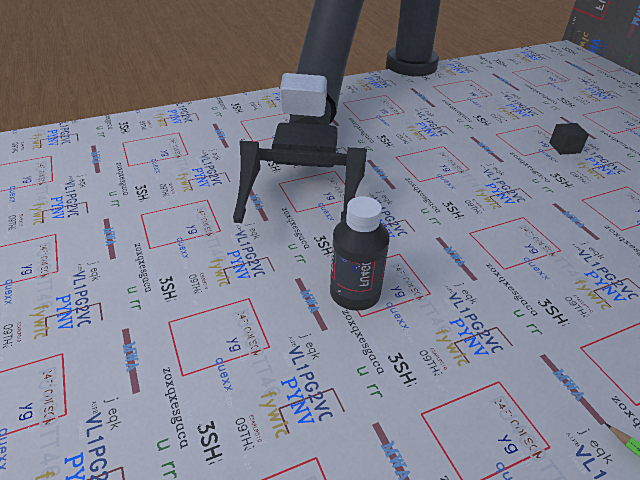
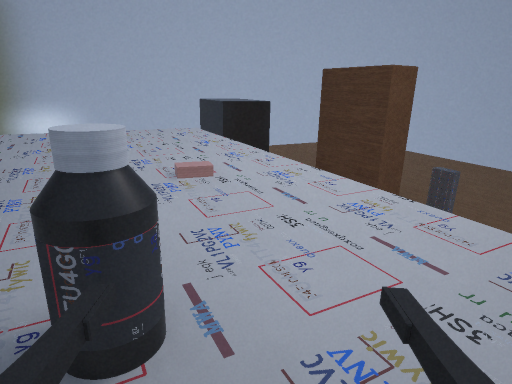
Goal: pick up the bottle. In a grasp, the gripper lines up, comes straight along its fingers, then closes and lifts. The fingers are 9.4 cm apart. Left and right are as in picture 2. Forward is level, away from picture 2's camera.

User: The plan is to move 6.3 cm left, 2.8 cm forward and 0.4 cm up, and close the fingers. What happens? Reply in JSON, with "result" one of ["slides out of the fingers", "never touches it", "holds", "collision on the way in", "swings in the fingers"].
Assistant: {"result": "holds"}
